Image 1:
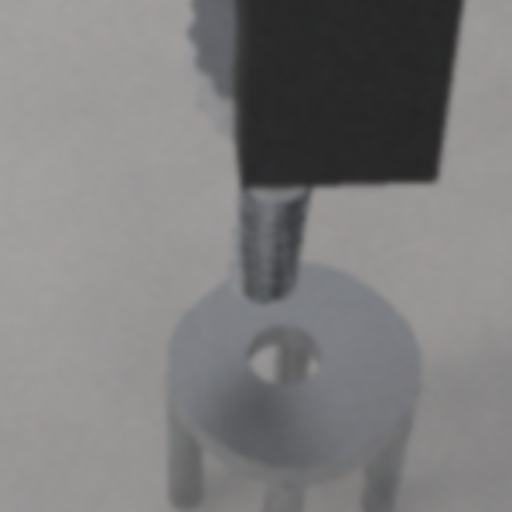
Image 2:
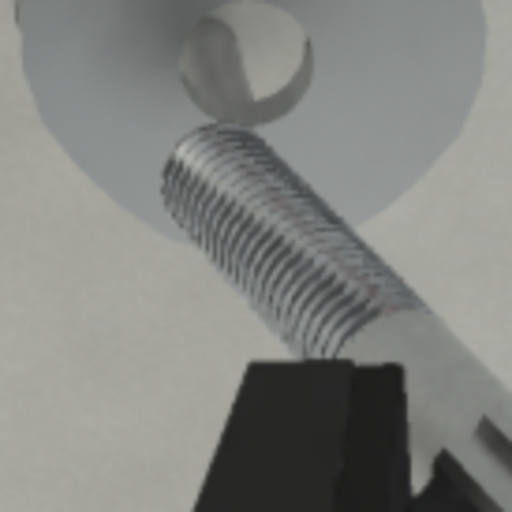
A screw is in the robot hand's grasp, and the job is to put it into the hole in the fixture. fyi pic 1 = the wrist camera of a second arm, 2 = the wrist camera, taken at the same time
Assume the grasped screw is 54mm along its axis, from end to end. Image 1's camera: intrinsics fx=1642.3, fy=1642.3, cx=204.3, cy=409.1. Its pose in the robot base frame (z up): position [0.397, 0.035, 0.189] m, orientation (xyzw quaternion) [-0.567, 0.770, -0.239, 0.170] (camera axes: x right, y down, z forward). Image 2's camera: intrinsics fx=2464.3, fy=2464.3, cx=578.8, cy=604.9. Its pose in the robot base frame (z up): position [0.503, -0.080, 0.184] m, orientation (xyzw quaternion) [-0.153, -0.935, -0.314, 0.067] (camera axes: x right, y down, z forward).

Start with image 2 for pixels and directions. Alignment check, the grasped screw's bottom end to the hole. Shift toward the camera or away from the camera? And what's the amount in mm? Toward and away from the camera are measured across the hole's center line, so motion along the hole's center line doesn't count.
2 mm toward
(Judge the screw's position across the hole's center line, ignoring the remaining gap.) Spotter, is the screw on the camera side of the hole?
No
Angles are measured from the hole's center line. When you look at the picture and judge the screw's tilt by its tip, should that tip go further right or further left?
The tip should go further right.
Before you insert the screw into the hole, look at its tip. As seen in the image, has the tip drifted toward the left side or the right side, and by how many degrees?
The left side, 15.0 degrees
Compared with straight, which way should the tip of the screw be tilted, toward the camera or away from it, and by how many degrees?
Away from the camera, 2.7°
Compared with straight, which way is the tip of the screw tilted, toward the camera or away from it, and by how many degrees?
Toward the camera, 2.7°
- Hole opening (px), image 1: x=284, y=354
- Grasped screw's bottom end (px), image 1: x=263, y=277
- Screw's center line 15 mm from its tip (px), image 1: x=270, y=222
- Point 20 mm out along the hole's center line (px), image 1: x=293, y=250
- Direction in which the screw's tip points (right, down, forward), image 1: [-0.02, 0.32, 0.95]
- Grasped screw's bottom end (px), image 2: x=215, y=177
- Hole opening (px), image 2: x=247, y=64
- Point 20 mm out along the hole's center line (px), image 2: x=284, y=192
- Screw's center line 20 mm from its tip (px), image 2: x=338, y=309
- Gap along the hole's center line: 11 mm
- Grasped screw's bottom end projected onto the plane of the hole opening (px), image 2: x=198, y=108
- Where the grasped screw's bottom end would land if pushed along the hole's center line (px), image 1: x=259, y=332
